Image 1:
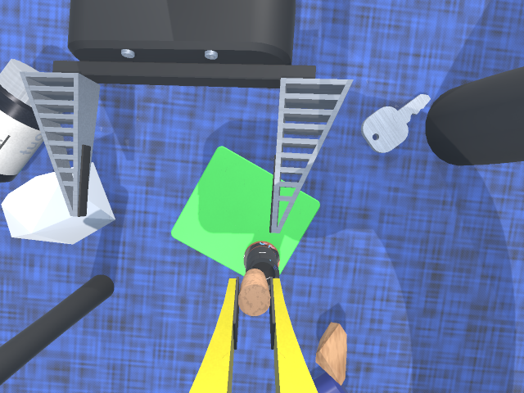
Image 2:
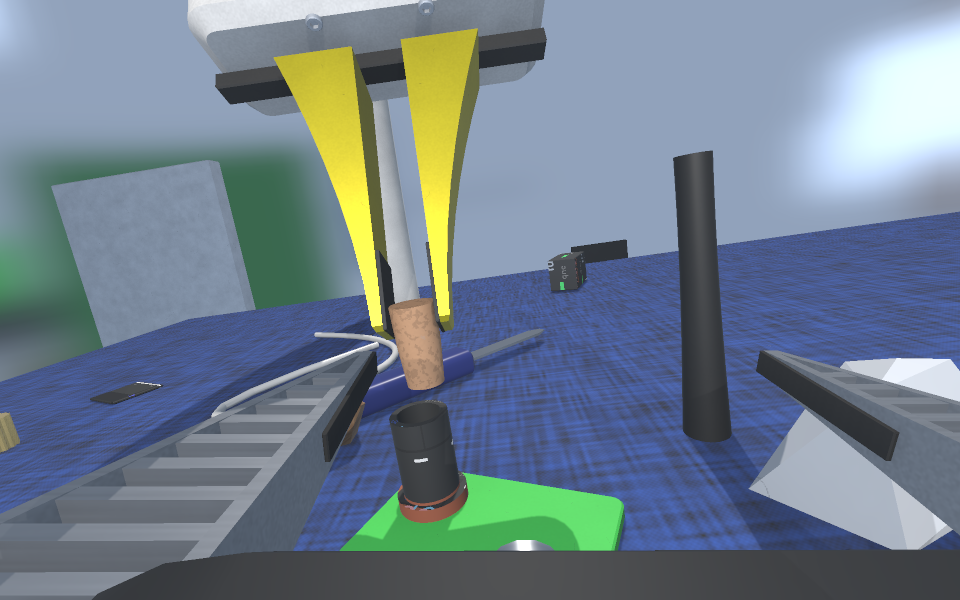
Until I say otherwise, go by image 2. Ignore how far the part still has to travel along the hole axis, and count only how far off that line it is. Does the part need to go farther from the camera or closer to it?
Farther from the camera, by 1.4 mm.
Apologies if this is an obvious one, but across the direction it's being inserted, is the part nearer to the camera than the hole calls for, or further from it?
nearer
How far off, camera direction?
1.4 mm too close to the camera.
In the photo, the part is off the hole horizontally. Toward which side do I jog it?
The left side
